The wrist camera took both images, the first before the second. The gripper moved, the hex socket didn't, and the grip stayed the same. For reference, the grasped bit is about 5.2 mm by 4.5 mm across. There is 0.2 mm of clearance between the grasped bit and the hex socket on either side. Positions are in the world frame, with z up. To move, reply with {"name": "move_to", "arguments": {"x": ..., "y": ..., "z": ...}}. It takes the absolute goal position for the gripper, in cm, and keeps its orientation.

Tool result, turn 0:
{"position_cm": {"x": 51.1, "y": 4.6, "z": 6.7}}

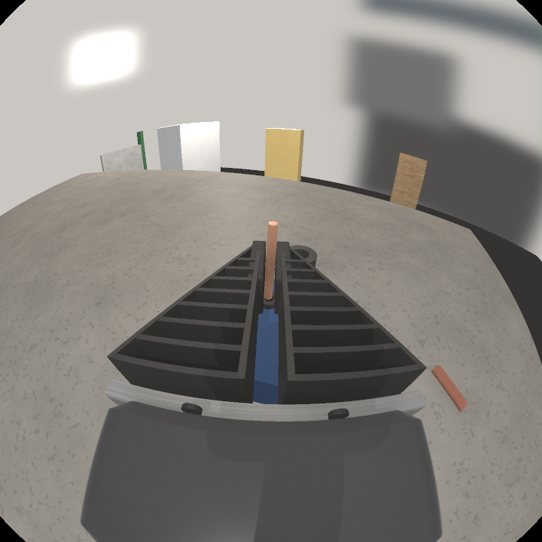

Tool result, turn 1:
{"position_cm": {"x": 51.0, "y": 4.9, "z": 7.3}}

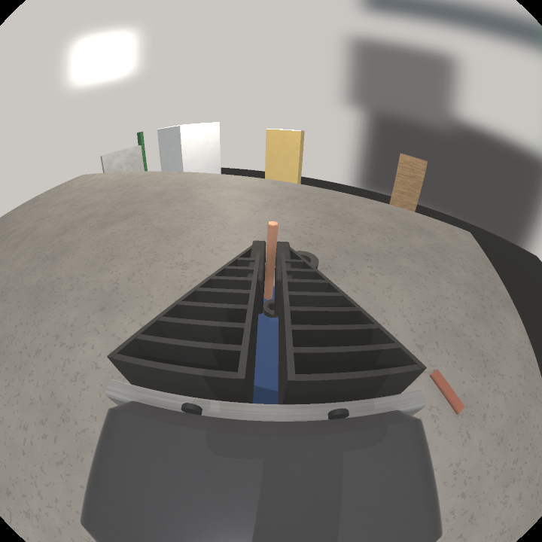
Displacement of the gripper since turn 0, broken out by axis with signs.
{"x": -0.1, "y": 0.3, "z": 0.6}
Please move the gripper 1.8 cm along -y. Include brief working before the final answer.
Now at {"x": 51.0, "y": 4.9, "z": 7.3}
Move by {"x": 0.0, "y": -1.8, "z": 0.0}
x: 51.0 + 0.0 = 51.0
y: 4.9 - 1.8 = 3.1
z: 7.3 + 0.0 = 7.3
Answer: {"name": "move_to", "arguments": {"x": 51.0, "y": 3.1, "z": 7.3}}
